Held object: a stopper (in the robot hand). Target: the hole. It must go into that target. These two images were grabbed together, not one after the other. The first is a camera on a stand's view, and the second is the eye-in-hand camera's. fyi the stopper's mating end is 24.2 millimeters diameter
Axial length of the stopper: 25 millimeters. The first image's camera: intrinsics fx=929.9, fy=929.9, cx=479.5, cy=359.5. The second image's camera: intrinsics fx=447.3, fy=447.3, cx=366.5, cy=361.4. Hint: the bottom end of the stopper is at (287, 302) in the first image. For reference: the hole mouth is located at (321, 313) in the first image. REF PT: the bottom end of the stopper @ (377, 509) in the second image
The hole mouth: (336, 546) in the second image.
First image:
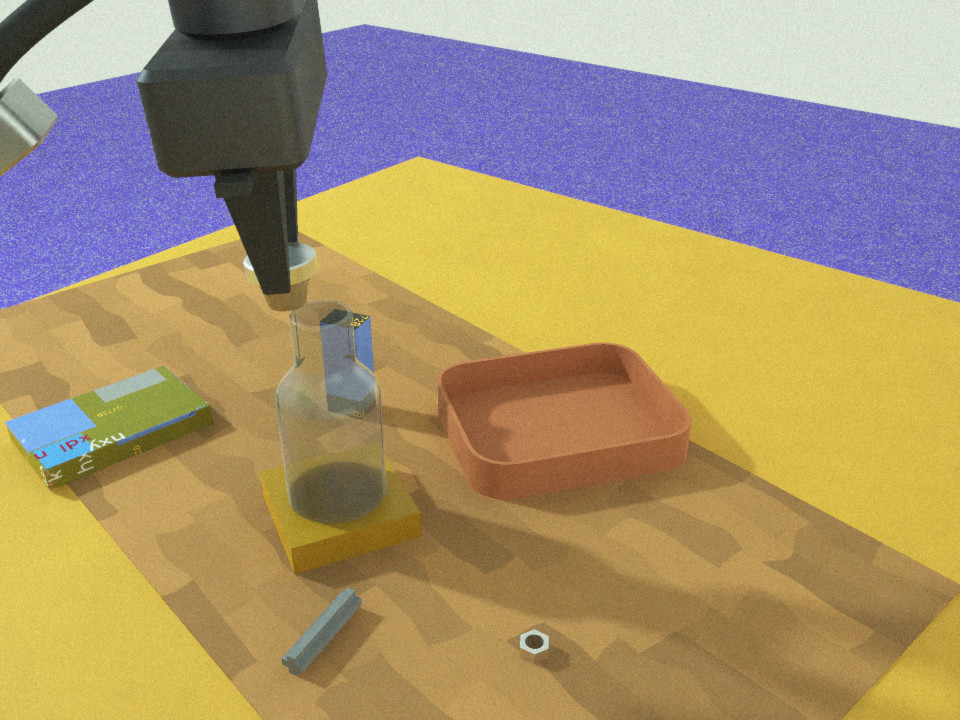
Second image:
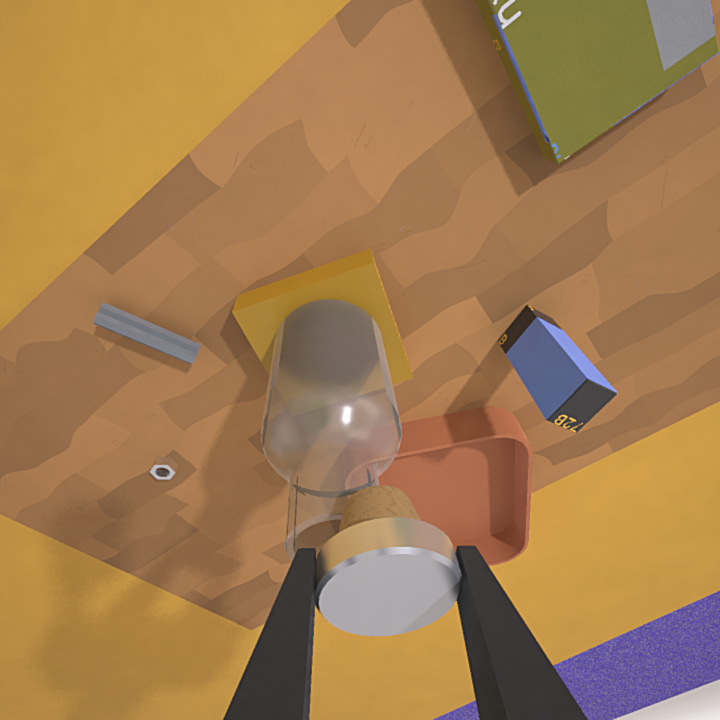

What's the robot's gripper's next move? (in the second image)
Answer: Swing the stopper's tail end 3° further from the camera, pivoting on its leading end. Shift the stopper 12.5 mm to the left and 16.2 mm further from the camera. Then push it straight in.
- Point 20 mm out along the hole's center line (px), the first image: (317, 275)
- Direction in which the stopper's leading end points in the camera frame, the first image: [0.05, 0.86, 0.51]
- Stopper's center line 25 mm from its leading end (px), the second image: (389, 597)
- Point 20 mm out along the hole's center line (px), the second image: (338, 616)
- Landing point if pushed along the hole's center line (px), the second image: (377, 507)
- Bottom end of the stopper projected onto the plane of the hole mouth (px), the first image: (287, 303)
